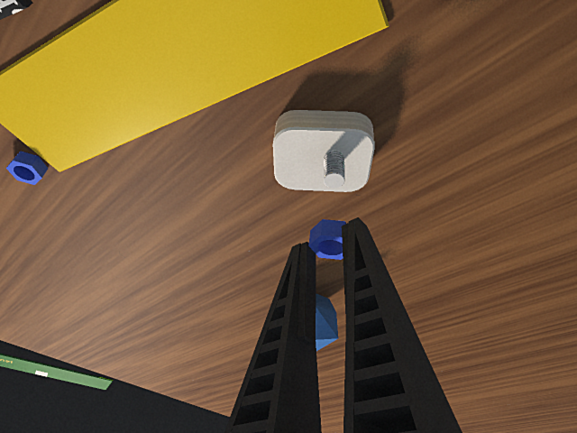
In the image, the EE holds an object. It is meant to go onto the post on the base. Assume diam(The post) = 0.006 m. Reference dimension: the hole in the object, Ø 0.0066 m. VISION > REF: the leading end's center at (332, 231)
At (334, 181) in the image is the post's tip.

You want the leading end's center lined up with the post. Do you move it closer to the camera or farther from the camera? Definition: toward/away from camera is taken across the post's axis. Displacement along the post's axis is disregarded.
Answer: closer
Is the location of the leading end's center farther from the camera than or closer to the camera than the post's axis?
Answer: farther
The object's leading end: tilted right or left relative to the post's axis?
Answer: right
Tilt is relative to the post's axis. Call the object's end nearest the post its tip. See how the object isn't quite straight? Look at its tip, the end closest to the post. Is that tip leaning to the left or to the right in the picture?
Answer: Right
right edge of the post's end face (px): (344, 180)
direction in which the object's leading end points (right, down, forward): [0.13, -0.77, 0.62]
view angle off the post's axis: 44.1 degrees
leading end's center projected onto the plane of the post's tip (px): (332, 188)
